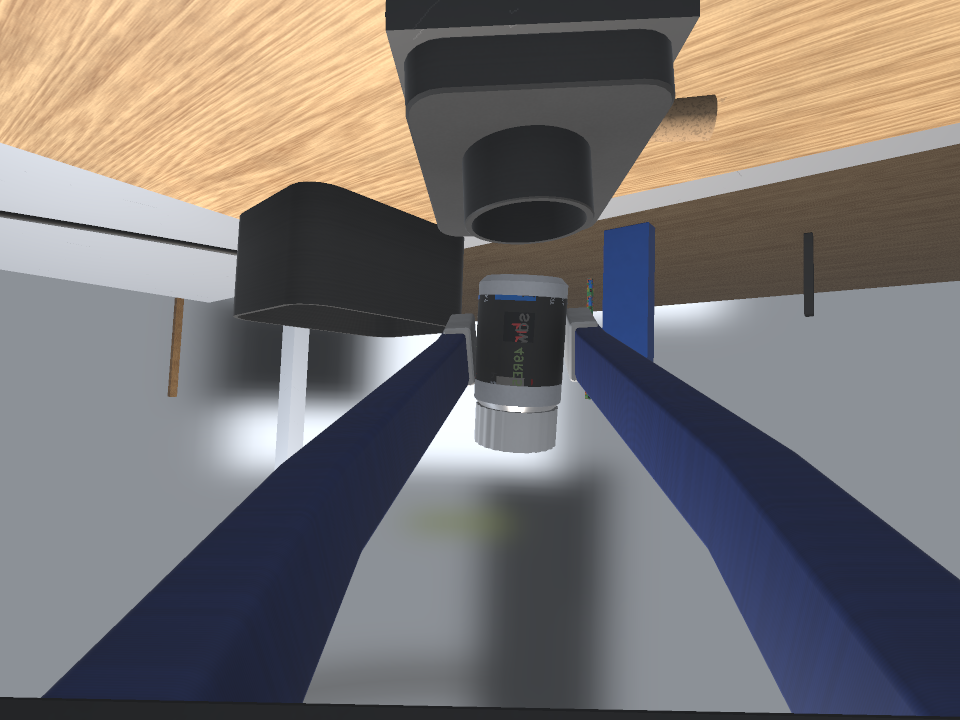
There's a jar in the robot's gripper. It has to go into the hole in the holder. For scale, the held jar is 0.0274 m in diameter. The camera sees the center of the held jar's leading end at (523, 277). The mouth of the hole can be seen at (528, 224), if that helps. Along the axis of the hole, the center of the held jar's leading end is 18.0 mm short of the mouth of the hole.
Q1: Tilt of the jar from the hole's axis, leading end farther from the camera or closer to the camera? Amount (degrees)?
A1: closer, 9.2°
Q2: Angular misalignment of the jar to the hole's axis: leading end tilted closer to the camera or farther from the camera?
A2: closer
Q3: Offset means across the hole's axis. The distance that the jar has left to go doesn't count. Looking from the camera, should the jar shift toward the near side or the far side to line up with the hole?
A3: Far side
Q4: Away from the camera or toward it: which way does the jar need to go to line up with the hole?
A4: away
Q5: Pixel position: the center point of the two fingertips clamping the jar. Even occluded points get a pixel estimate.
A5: (520, 337)
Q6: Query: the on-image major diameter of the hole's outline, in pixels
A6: 115 px
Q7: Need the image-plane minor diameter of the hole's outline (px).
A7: 41 px
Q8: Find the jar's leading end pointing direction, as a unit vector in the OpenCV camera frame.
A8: [0.05, -0.99, -0.11]
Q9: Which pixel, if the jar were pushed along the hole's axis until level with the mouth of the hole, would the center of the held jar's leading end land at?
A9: (521, 220)
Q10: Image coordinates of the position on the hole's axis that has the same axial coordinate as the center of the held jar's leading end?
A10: (531, 279)
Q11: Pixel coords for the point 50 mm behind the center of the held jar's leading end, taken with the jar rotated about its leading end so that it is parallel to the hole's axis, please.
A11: (531, 440)
